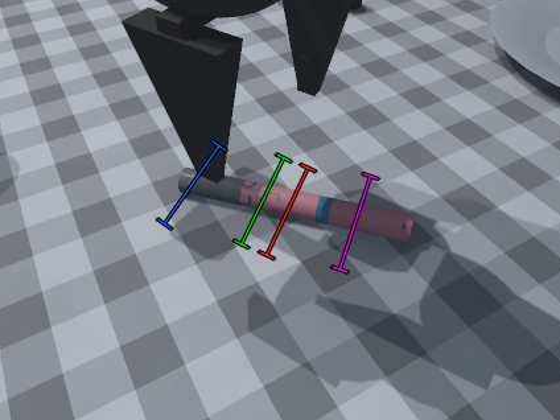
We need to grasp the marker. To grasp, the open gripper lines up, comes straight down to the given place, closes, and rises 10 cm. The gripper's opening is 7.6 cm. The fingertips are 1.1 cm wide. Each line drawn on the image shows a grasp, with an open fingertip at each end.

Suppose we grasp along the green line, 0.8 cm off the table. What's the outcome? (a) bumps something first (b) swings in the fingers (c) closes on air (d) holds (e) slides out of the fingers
d
